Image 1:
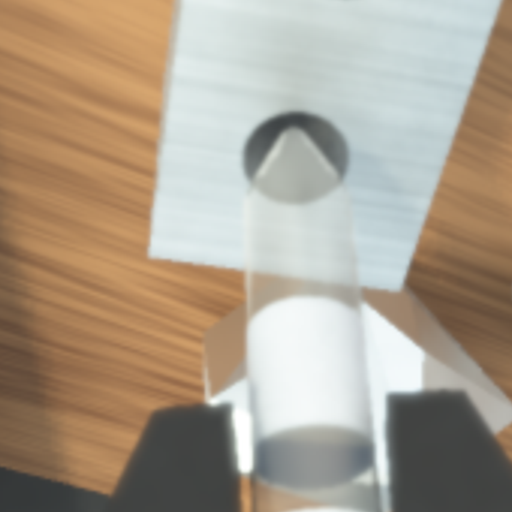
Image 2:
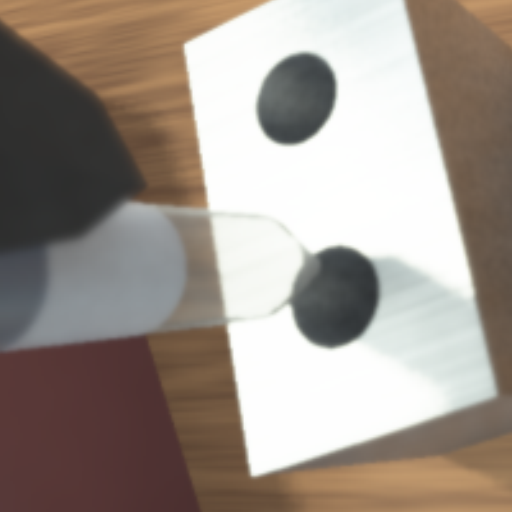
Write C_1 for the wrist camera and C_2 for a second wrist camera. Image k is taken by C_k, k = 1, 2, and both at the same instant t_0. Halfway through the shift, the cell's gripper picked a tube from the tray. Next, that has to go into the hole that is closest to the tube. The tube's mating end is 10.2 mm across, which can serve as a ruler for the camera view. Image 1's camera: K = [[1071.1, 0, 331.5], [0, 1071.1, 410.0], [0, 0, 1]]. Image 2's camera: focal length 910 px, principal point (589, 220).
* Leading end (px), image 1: (293, 138)
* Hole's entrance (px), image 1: (295, 159)
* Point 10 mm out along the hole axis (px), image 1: (300, 216)
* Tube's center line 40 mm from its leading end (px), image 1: (314, 480)
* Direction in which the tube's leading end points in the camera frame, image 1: [-0.06, -0.83, 0.56]
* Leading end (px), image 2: (309, 265)
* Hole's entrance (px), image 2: (334, 296)
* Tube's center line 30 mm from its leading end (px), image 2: (81, 270)
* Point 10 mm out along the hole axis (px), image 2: (270, 284)
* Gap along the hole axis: 0.18 cm
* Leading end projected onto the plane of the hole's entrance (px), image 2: (319, 267)
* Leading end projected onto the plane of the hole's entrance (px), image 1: (292, 128)
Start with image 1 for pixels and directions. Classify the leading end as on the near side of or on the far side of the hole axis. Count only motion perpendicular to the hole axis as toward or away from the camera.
Near side
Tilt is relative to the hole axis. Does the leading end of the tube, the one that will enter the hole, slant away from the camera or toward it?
toward
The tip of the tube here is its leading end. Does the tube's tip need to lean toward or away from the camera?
It needs to lean away from the camera.
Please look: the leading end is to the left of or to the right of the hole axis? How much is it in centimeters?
Left, 0.01 cm
